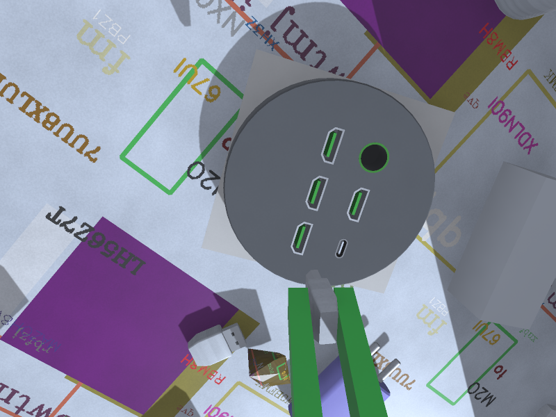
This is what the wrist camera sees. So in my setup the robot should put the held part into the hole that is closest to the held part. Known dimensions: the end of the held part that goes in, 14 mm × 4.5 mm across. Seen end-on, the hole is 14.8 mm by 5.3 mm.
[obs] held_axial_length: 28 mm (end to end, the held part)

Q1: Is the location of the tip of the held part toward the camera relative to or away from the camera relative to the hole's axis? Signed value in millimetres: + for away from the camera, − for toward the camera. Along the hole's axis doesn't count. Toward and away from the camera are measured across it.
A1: 3
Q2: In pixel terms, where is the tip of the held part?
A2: [311, 285]
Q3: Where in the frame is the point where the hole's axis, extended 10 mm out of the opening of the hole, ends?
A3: [303, 245]
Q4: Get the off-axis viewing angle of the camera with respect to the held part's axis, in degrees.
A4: 33°
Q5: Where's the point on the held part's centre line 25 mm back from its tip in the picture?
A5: [326, 322]
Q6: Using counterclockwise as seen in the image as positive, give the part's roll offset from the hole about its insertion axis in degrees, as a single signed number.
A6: 17
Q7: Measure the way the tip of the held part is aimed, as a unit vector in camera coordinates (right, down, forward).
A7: [-0.15, -0.36, 0.92]
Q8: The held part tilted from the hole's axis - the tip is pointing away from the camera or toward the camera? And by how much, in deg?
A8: toward, 5°
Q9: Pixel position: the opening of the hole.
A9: [300, 238]
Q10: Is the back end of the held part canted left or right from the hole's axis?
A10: right
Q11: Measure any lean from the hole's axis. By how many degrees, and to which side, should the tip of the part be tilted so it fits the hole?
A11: 3° to the right
